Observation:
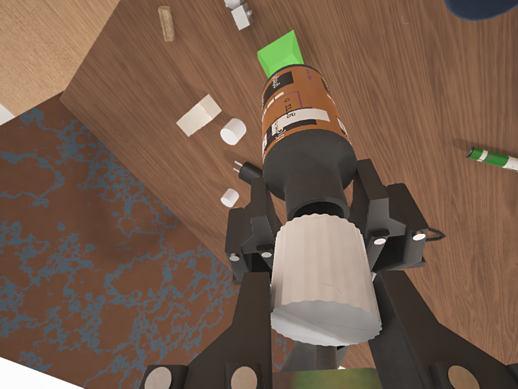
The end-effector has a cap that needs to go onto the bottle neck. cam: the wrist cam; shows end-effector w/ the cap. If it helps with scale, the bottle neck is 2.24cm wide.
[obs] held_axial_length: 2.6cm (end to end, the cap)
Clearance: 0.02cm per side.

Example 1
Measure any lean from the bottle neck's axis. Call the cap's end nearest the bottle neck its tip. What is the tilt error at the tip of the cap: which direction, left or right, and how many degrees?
Right, 6°
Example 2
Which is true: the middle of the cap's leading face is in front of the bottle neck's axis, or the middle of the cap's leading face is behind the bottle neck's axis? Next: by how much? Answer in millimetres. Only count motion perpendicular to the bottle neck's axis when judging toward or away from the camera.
2.6 mm in front
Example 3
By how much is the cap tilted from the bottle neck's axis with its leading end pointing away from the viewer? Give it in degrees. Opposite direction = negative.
7
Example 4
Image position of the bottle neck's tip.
(318, 218)
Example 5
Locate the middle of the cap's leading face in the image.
(318, 242)
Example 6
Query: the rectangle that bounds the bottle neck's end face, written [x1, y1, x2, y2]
[288, 198, 348, 234]
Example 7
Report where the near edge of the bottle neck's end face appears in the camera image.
(314, 199)
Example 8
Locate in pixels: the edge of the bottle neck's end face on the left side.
(288, 222)
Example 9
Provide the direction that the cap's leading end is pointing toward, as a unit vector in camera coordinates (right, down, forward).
[0.13, -0.66, 0.74]
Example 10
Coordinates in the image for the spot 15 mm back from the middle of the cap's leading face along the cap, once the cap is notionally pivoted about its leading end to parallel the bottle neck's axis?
(326, 288)
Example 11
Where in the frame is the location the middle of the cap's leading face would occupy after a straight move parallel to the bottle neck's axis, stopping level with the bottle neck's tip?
(312, 214)
